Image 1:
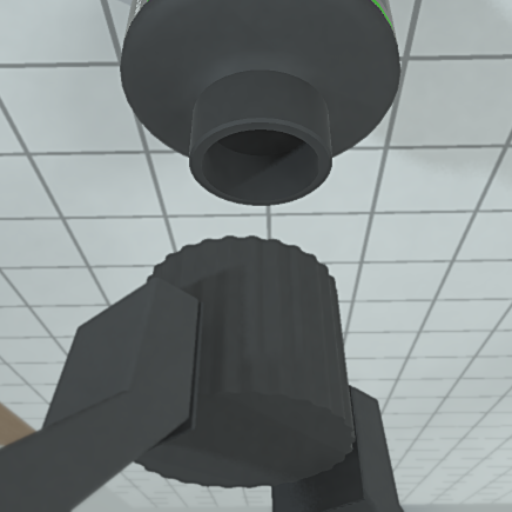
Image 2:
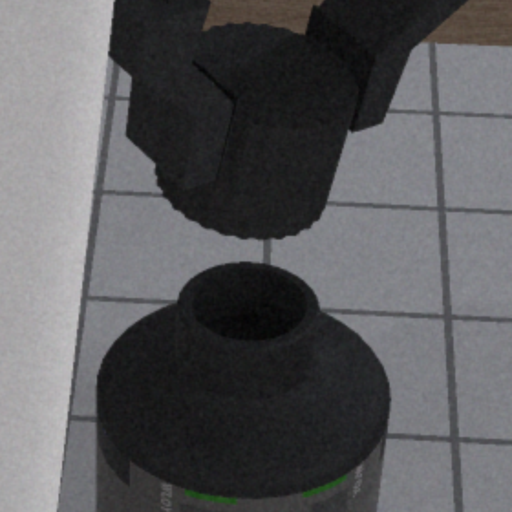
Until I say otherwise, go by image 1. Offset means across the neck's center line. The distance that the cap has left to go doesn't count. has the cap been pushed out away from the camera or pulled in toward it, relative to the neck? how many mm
pushed out away from the camera, 3.5 mm
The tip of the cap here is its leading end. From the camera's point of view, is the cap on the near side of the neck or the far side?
The far side.
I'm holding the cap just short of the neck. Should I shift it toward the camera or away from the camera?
I should shift it toward the camera.
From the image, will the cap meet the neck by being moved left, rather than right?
No
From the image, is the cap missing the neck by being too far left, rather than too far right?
Yes
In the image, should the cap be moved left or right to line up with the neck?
Right
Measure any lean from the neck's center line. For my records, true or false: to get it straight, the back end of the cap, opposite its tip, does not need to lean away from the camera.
False
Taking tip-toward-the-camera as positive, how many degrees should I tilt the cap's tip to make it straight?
9 degrees
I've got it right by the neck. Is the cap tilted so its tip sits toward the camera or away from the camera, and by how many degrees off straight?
Tip away from the camera, 9°
